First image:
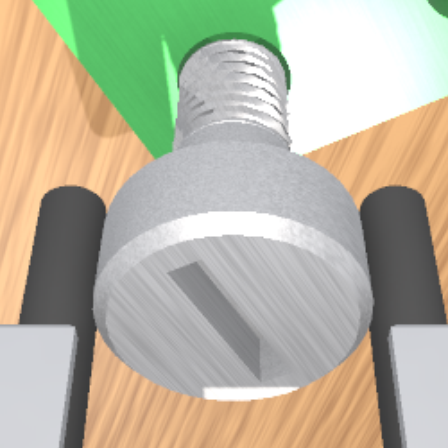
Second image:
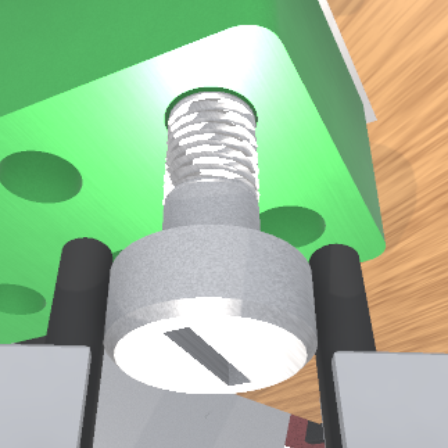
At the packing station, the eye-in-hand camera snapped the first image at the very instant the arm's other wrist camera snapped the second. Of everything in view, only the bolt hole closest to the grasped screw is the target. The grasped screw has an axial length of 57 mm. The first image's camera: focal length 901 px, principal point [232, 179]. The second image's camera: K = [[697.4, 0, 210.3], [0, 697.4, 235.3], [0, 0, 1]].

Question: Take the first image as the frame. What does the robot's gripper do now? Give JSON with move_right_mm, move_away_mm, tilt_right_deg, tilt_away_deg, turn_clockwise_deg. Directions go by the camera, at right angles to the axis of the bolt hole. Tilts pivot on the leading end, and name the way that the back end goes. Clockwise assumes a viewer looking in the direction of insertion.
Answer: {"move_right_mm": 0.2, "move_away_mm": -0.1, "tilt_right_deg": 0, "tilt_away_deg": 0, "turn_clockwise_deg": 0}
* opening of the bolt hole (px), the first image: [234, 81]
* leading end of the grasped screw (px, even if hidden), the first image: [232, 82]
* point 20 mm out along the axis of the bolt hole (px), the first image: [234, 150]
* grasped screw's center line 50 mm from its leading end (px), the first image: [232, 287]
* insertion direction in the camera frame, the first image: [0.00, -0.65, 0.76]
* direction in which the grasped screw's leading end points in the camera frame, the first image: [0.00, -0.65, 0.76]
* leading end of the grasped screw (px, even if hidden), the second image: [211, 120]
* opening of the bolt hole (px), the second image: [210, 120]
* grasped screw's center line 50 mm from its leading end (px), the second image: [210, 323]
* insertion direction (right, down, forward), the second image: [0.01, -0.83, 0.56]
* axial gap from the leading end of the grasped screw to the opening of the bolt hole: 0.0001 m
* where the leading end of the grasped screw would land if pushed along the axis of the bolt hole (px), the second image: [211, 120]
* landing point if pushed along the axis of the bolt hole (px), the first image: [232, 82]
